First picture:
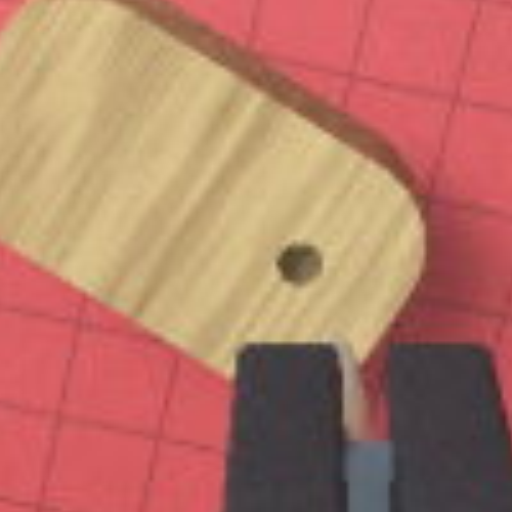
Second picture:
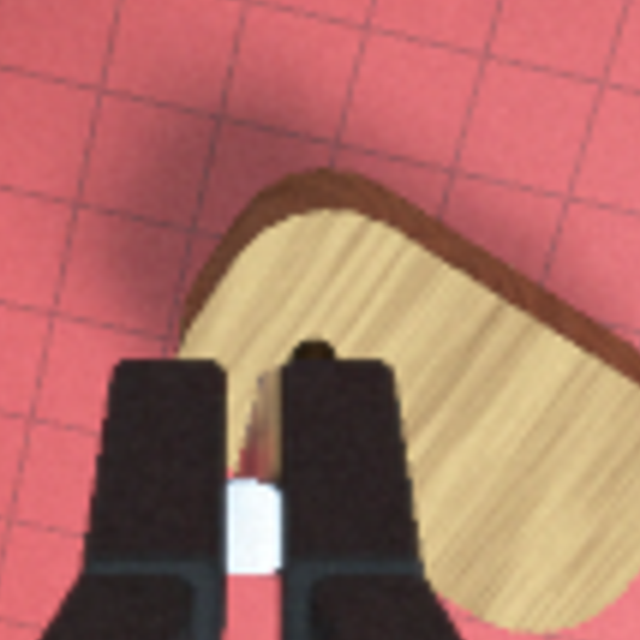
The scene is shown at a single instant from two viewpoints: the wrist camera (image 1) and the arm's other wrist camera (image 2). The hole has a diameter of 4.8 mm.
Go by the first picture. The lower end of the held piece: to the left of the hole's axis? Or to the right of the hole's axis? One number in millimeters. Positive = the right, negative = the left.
3.0

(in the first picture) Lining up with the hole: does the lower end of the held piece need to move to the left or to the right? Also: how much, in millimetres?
left, 3.0 mm

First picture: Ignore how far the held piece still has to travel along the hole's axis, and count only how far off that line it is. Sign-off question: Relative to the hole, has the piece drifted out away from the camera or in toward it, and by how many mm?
Out away from the camera, 3.9 mm

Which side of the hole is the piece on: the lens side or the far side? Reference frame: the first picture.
the far side

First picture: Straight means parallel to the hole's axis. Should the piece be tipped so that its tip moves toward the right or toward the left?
Its tip should move toward the right.

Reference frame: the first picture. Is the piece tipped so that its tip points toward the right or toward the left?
Its tip points toward the left.

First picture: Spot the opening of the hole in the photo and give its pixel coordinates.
(300, 264)

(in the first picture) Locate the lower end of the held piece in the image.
(330, 335)

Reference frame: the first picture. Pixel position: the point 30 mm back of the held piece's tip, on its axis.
(365, 459)

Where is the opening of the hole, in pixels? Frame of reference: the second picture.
(313, 361)

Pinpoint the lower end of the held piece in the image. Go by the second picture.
(281, 365)

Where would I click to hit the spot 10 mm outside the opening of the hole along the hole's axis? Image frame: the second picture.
(315, 400)

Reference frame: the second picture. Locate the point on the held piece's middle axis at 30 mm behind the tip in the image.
(251, 500)

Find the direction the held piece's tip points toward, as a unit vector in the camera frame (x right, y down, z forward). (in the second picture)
[0.10, -0.42, 0.90]

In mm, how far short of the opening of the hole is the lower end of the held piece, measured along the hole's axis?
11.0 mm

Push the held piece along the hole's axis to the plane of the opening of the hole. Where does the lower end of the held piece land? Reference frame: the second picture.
(280, 323)

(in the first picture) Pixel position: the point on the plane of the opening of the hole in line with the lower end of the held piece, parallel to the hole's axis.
(329, 298)

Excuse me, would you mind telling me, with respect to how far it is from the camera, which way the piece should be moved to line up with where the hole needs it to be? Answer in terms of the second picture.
Farther from the camera
